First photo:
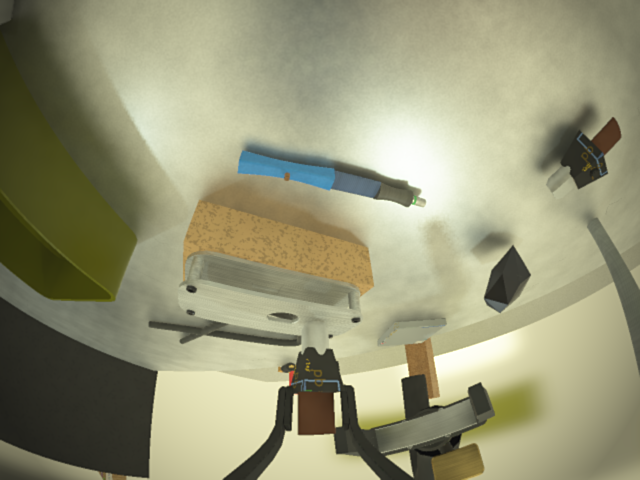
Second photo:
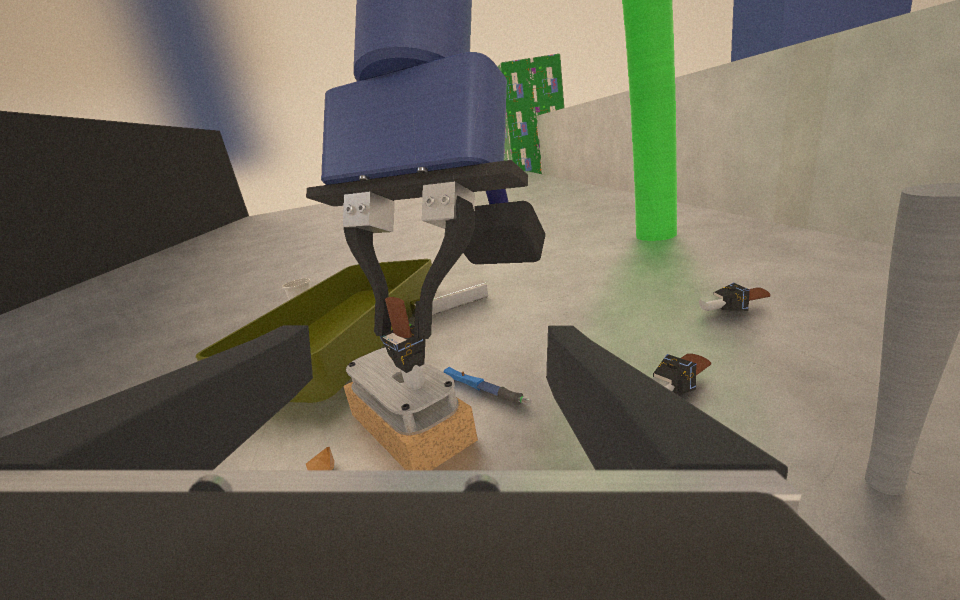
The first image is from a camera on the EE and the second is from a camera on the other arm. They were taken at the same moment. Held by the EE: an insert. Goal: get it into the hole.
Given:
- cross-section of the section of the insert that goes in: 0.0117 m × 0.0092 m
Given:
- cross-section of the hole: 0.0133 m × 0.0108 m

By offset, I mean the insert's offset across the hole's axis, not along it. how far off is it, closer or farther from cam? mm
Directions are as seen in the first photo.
farther, 5.8 mm

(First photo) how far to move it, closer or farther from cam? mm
closer, 5.8 mm

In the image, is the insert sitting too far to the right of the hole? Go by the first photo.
Yes
